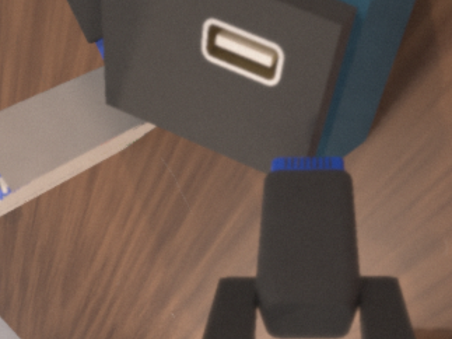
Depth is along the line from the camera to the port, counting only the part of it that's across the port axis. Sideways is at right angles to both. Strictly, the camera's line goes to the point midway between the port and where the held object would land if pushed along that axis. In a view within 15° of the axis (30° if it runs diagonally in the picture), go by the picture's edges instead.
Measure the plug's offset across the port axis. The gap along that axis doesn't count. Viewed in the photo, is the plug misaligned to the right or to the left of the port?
Right
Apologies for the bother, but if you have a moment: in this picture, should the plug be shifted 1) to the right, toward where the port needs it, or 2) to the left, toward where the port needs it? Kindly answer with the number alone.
2
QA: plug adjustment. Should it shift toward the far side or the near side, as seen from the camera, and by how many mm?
Near side, 7.9 mm
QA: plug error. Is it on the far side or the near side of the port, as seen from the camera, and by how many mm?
Far side, 7.9 mm
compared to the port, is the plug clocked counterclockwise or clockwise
counterclockwise
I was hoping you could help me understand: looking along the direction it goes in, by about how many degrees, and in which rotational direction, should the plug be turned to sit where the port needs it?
13° clockwise
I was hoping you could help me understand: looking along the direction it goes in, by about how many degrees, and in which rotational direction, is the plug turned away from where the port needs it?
13° counterclockwise
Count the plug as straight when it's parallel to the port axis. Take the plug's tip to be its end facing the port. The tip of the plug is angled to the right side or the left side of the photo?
It is angled to the left side.
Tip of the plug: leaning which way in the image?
Left
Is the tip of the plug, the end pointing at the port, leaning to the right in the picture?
No
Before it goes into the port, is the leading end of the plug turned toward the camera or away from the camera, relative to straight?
away
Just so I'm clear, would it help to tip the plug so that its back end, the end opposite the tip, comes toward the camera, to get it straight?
No
